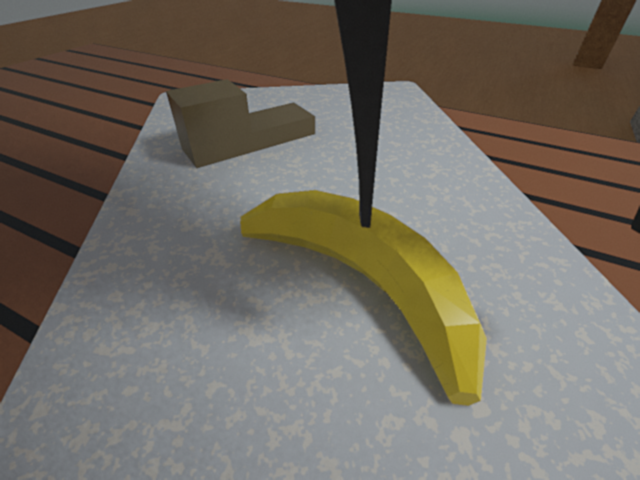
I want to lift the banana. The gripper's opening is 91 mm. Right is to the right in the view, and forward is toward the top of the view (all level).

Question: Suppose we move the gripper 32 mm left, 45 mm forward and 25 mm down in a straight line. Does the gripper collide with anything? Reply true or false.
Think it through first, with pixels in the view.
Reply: Path of the gripper's tip: (502, 228) to (383, 207)
Height above the table: 64 mm to 38 mm
Nothing is in the way.
Answer: false
